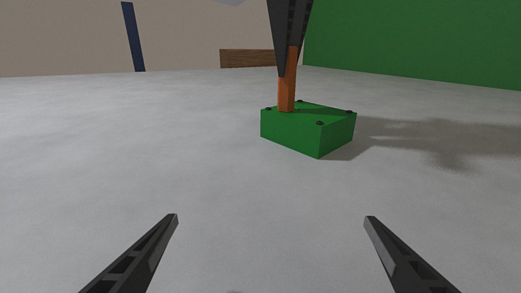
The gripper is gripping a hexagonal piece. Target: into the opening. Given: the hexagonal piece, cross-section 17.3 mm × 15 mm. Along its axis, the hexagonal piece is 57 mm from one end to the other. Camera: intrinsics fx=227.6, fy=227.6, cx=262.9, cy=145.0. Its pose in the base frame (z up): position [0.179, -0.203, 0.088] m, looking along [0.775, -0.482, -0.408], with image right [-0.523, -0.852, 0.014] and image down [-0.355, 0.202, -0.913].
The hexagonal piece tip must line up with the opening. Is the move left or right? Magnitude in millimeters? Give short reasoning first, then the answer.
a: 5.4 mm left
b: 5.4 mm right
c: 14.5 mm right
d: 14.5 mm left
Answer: Tip at (285, 110), opening at (291, 109)
Gap along the axis ≈ 0.4 mm
Pushed straight in, it lands at (285, 110)
Its miss has a component of 5.5 px left
Scale that way ≈ 1.02 px/mm
Offset = 5.5 / 1.02 = 5.4 mm
Answer: b

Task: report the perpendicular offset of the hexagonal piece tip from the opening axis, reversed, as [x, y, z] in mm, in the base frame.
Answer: [1.8, -8.3, 0.0]

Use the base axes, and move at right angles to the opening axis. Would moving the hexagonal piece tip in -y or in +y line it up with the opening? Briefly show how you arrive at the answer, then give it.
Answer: Move right ≈ 5.4 mm, along [-0.62, -0.79, 0.00]
Move away from the camera ≈ 6.5 mm, along [0.79, -0.62, 0.00]
y: 5.4 × -0.79 + 6.5 × -0.62 = -8.3 mm
Answer: -y

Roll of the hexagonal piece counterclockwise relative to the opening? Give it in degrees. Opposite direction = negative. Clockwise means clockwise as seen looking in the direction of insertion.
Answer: +22

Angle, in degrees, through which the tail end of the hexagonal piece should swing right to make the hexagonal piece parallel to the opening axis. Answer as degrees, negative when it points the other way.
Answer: +1

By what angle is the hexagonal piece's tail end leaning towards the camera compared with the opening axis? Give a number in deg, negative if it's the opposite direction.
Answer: +1

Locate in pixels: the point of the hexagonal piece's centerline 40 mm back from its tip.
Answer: (287, 67)

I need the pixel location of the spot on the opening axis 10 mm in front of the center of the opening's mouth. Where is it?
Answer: (291, 99)

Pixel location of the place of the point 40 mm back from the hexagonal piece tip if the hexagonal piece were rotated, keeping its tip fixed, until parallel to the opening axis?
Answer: (287, 67)
